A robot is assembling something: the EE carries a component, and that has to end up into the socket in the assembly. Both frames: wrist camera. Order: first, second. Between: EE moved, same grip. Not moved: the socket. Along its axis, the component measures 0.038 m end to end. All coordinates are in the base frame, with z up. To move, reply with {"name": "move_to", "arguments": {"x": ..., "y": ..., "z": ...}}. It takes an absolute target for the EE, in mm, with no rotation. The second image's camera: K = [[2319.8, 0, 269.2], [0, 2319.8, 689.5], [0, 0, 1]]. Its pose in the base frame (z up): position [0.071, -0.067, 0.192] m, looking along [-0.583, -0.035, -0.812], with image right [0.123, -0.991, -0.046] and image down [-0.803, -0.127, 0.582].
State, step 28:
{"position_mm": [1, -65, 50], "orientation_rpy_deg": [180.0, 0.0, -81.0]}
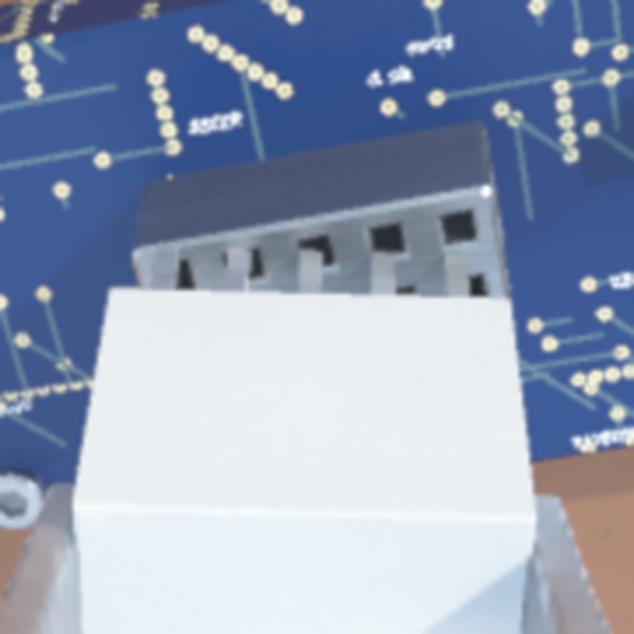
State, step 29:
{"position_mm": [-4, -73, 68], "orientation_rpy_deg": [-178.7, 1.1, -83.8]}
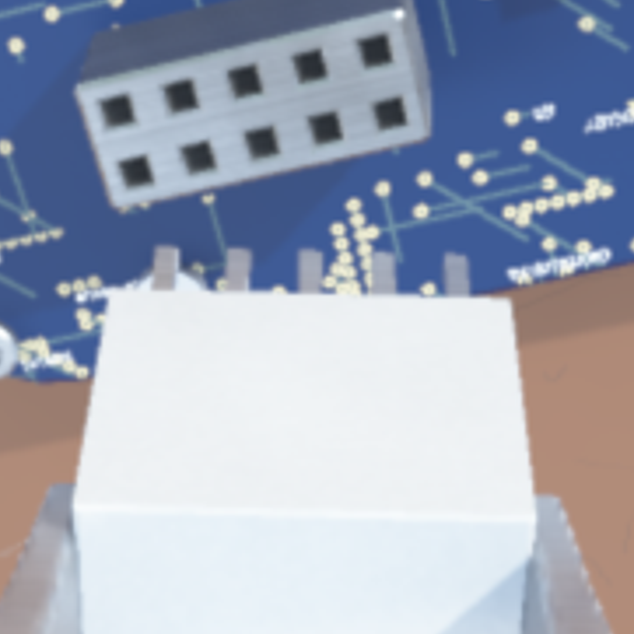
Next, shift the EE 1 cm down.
{"name": "move_to", "arguments": {"x": -4, "y": -73, "z": 58}}
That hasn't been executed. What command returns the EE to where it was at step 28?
{"name": "move_to", "arguments": {"x": 1, "y": -65, "z": 50}}
